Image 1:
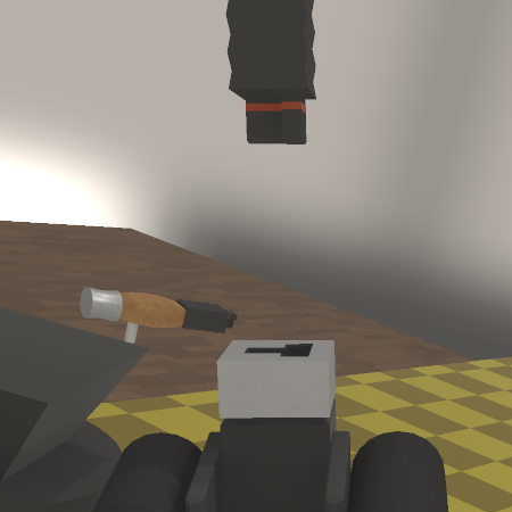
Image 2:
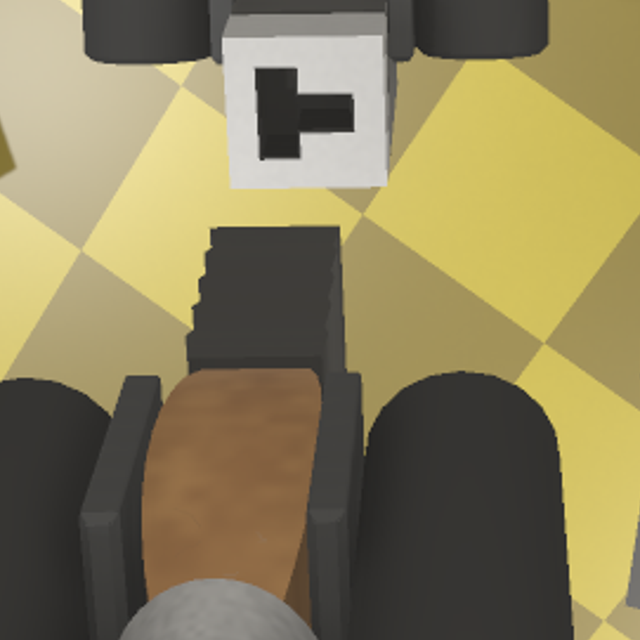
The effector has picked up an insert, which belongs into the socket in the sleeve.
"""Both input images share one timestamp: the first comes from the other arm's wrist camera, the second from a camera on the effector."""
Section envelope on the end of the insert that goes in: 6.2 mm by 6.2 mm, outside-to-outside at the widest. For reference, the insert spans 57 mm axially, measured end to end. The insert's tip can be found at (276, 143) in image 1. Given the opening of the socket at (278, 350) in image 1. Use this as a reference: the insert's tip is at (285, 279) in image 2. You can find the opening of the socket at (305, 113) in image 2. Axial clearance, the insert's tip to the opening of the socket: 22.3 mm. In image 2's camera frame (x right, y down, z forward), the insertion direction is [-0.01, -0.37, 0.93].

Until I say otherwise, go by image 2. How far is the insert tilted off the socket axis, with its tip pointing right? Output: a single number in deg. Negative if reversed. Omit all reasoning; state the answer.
-1
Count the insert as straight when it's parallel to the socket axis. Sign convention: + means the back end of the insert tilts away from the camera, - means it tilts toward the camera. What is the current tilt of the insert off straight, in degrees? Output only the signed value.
+4
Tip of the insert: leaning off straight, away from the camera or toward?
Toward
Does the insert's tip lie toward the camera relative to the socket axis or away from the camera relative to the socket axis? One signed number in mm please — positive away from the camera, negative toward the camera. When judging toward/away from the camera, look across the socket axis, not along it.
4.2
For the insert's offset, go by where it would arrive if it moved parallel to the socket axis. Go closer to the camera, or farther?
Closer.
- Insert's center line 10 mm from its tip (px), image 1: (273, 48)
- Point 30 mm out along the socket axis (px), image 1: (269, 68)
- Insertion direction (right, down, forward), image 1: [0.00, 0.97, 0.25]
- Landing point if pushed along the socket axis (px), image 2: (307, 168)
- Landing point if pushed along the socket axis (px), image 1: (282, 342)
